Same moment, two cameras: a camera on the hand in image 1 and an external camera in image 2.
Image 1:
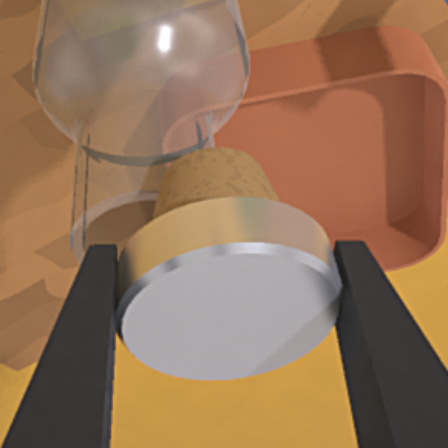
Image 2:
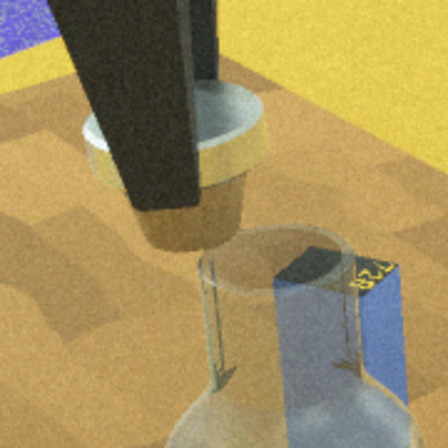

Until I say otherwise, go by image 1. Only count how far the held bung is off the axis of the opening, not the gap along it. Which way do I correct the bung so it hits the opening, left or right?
left
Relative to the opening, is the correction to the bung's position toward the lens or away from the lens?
Away from the lens
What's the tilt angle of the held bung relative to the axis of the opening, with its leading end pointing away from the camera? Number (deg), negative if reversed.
3
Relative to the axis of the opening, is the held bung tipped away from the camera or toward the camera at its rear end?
toward
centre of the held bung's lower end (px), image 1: (212, 183)
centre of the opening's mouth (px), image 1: (148, 241)
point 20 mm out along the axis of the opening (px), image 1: (152, 349)
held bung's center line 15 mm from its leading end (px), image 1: (223, 259)
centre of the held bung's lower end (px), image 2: (193, 230)
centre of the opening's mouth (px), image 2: (276, 257)
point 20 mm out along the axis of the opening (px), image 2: (267, 163)
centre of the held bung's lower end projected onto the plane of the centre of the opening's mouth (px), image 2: (193, 233)
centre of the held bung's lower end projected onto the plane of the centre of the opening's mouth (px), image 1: (212, 180)
